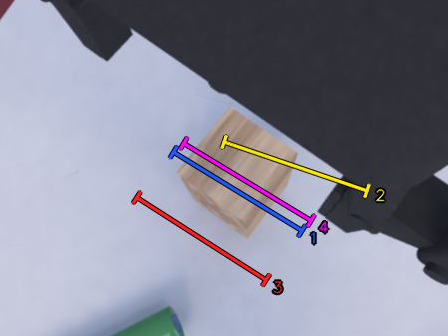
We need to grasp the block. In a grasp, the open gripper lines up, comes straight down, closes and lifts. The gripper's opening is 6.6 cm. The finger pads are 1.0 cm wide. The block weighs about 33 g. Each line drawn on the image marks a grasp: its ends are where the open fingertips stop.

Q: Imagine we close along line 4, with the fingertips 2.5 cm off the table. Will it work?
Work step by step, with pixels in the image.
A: Open fingertips: [183, 143] and [311, 220]
Way in: clear.
The fingers overlap it by 2.5 cm from their tips.
Width at the pads: 3.2 cm
Once gripped, the pads press on it head-on.
Weight: about 33 g
Center of mass: [239, 179], 0.1 cm horizontally from the middle of where it's gripped
The pads can hold that.
Answer: Yes.
